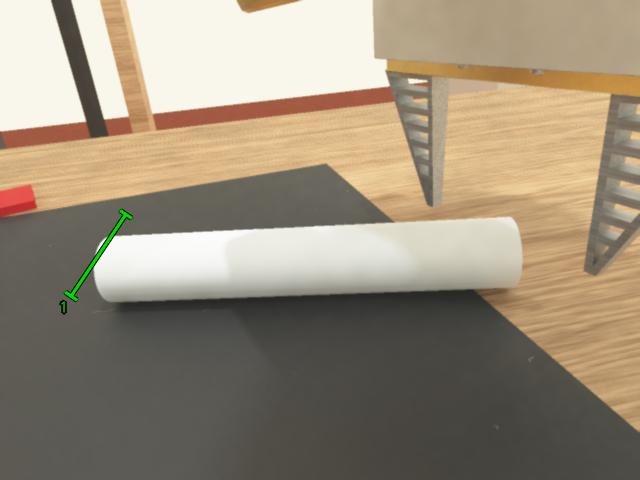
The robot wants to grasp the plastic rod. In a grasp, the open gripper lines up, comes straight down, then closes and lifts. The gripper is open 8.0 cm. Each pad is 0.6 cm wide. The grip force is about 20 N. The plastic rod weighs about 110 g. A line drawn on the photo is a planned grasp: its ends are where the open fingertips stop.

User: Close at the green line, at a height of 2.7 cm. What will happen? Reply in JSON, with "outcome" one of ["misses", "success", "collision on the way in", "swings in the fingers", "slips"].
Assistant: {"outcome": "slips"}
